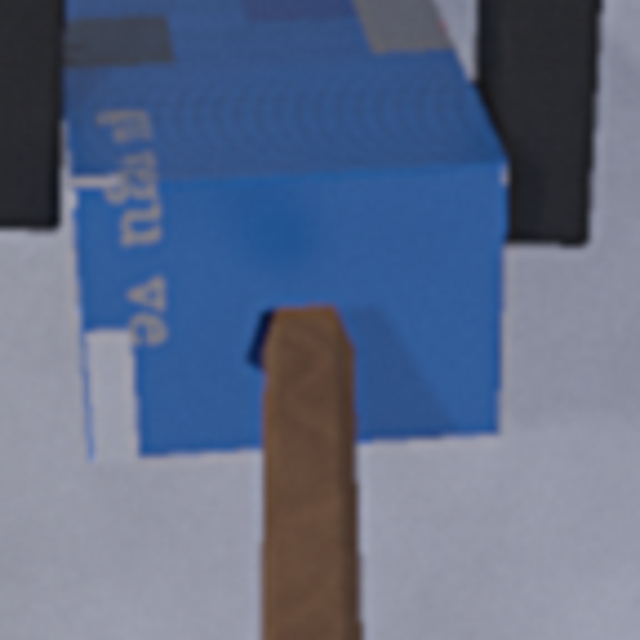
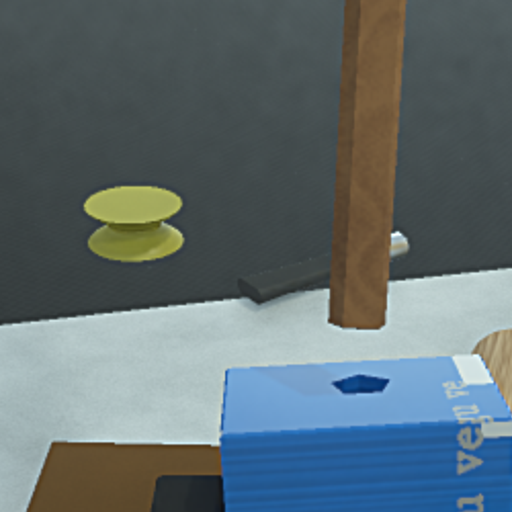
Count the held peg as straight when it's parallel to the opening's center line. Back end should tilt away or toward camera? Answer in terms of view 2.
toward
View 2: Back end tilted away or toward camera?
away
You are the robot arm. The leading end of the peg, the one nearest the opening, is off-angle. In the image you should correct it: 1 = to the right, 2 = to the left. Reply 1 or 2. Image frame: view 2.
1
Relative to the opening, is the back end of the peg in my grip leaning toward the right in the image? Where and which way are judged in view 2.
Yes
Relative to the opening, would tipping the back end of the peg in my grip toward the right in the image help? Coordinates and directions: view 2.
No
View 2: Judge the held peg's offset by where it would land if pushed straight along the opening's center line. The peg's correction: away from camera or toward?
Away from the camera.
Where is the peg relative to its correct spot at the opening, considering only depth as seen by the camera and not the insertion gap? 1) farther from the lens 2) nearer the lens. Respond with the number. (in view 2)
2
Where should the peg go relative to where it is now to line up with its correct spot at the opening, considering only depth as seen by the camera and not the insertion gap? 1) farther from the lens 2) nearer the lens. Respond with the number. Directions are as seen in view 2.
1
